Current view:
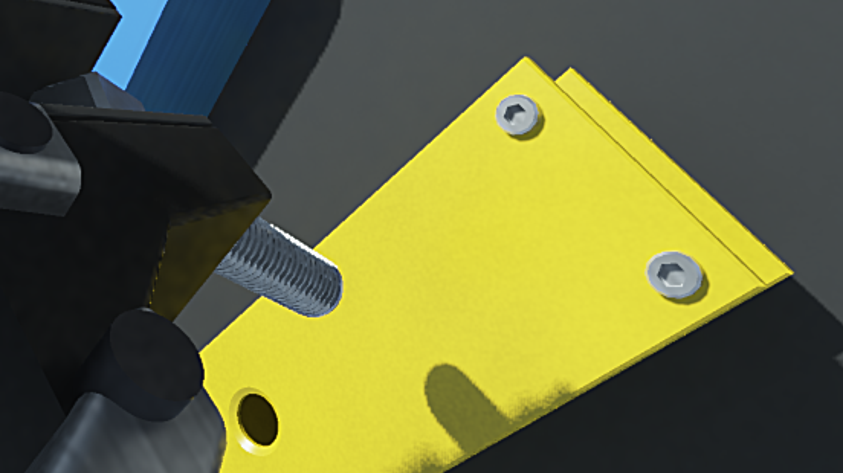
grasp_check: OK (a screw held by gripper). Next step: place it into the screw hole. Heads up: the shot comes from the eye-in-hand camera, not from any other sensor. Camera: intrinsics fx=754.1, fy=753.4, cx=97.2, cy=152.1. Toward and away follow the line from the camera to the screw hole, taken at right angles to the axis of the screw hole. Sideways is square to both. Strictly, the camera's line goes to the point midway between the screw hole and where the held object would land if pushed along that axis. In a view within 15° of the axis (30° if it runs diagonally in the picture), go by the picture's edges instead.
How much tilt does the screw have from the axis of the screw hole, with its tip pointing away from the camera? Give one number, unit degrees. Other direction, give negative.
14
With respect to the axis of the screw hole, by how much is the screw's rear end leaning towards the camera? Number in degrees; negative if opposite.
14
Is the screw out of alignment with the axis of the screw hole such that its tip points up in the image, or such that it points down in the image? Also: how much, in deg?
down, 17 degrees
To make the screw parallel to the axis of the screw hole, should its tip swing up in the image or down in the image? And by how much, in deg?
up, 17 degrees
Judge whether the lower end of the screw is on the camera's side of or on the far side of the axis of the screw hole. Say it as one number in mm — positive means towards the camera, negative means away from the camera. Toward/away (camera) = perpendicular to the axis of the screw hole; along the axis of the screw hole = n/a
36
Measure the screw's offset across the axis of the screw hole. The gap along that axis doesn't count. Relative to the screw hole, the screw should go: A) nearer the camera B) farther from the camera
B
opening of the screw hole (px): (254, 421)
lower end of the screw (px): (316, 288)
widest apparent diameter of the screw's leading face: 59 px
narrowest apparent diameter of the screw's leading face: 54 px
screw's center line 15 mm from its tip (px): (257, 256)
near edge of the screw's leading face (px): (344, 282)
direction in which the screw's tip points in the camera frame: [0.65, 0.37, 0.66]
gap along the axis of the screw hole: 22 mm
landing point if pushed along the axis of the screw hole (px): (400, 274)
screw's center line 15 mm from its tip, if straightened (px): (242, 301)
